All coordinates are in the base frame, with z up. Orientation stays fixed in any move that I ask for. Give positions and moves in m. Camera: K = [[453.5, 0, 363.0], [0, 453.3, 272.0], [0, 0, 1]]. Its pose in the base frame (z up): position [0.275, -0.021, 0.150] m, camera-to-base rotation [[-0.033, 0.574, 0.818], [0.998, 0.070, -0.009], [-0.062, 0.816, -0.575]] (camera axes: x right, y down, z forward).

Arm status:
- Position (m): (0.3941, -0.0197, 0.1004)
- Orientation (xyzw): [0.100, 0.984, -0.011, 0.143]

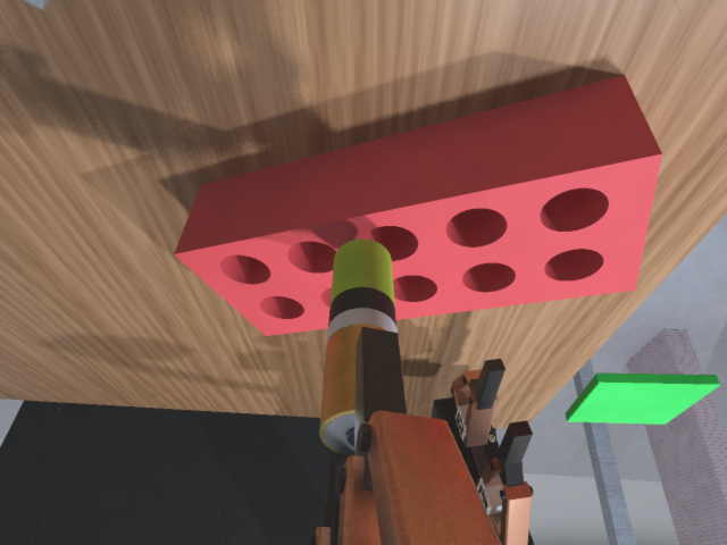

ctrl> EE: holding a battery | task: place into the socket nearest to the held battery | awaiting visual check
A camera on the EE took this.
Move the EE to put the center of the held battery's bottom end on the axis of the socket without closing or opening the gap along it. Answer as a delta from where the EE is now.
(0.0021, 0.0099, 0.0000)
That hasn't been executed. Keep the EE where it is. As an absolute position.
(0.3941, -0.0197, 0.1004)
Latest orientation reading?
[0.100, 0.984, -0.011, 0.143]
